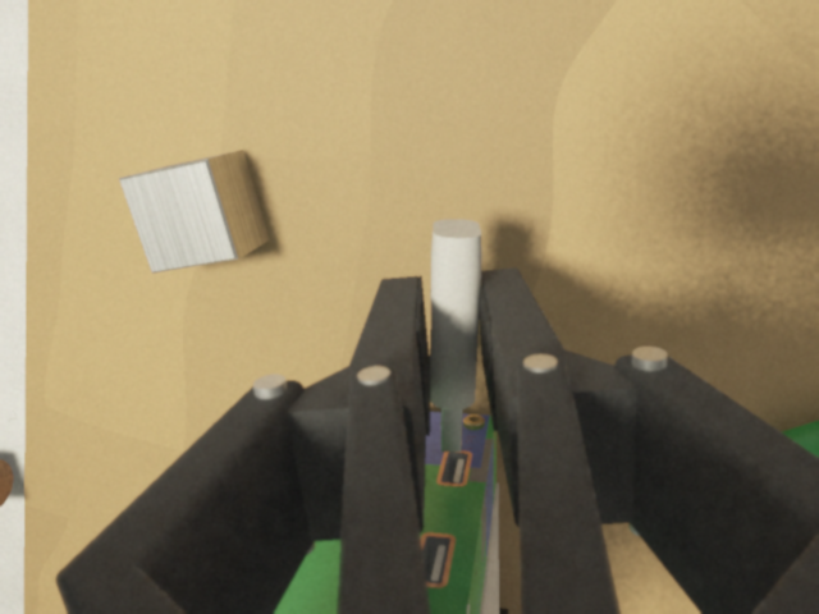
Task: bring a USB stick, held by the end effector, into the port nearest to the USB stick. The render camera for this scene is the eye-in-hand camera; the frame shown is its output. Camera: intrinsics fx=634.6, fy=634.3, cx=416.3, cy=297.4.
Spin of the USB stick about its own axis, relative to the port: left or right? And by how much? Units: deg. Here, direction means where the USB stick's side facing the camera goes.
right, 10°
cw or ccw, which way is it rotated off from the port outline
ccw
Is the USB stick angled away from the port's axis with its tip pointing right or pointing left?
left
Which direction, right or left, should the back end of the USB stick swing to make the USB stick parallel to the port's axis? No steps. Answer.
left
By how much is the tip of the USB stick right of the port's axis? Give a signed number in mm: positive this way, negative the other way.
-0.9
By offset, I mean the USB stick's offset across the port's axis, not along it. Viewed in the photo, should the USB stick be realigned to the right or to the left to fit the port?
Right
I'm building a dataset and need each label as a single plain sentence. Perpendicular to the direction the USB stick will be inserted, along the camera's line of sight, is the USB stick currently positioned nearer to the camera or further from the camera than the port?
It is positioned nearer to the camera.
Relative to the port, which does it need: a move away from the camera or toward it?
away
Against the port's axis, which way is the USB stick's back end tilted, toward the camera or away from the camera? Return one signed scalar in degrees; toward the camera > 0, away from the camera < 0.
2
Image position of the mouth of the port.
(454, 467)
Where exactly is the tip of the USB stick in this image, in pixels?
(450, 437)
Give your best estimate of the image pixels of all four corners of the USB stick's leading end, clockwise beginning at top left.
(440, 423), (458, 423), (461, 452), (441, 452)
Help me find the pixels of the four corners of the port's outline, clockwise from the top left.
(448, 452), (468, 453), (462, 484), (440, 482)
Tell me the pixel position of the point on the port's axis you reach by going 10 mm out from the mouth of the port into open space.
(453, 431)
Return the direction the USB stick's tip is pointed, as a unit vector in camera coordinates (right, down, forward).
[-0.01, 0.93, 0.36]
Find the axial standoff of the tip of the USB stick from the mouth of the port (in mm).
9.7 mm
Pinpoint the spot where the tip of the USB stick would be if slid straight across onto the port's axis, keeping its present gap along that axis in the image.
(453, 432)
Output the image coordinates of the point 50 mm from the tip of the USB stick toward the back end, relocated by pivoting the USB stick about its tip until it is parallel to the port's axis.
(443, 228)
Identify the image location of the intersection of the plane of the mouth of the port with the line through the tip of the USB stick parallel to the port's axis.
(451, 472)
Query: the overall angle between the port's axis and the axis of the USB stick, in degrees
4°
